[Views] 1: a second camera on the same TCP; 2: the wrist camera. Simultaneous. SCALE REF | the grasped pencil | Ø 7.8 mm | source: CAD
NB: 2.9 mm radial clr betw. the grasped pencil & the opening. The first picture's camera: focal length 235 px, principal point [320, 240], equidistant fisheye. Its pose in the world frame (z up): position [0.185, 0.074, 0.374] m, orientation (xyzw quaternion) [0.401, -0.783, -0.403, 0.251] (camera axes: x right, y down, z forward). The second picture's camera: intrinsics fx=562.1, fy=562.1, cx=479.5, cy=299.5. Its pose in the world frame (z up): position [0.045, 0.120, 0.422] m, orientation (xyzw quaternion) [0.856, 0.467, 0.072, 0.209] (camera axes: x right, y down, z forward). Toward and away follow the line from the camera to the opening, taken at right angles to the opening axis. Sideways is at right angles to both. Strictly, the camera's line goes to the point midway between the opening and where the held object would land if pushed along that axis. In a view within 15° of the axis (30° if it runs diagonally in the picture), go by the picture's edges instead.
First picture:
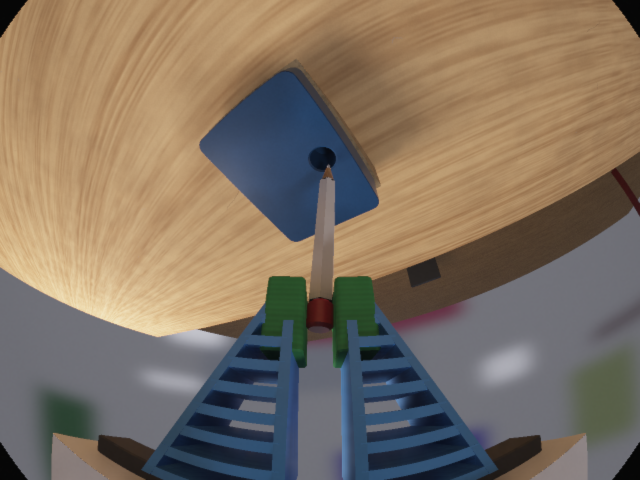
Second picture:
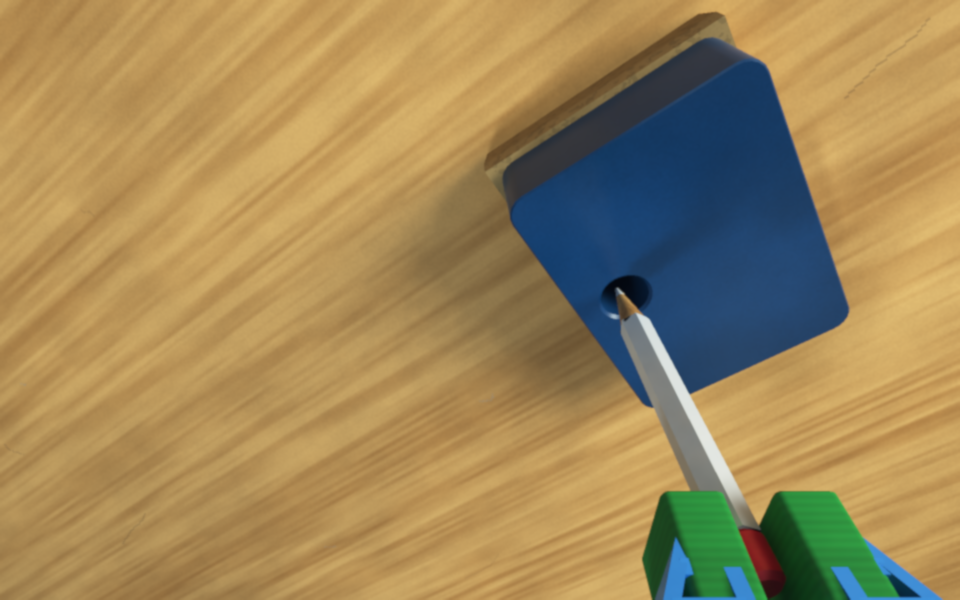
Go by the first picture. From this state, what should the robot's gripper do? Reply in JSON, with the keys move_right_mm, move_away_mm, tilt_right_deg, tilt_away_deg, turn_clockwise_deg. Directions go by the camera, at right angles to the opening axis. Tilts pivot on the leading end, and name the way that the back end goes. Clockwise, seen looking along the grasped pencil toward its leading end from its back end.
{"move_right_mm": -3.2, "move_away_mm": -3.0, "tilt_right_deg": 0, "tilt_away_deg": -3, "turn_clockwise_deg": 0}
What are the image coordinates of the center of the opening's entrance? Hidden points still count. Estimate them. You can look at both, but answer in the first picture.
[322, 159]
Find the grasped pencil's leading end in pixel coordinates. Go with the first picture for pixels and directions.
[328, 165]
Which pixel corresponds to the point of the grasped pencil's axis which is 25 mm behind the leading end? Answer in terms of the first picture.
[327, 193]
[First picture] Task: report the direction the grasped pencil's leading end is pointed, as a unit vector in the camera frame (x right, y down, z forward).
[0.06, -0.75, 0.66]
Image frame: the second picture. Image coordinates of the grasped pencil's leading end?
[616, 289]
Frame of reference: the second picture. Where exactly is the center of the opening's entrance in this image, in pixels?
[625, 297]
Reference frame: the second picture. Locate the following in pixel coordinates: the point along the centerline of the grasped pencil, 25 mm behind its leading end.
[643, 344]
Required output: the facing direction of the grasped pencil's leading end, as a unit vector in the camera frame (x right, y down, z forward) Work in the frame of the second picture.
[-0.05, -0.55, 0.83]
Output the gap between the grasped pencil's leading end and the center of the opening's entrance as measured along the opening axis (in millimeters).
0.2
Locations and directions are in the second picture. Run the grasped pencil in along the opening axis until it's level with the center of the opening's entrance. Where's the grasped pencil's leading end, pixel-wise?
[616, 288]
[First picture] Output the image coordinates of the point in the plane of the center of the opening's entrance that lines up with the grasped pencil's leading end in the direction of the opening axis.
[328, 164]
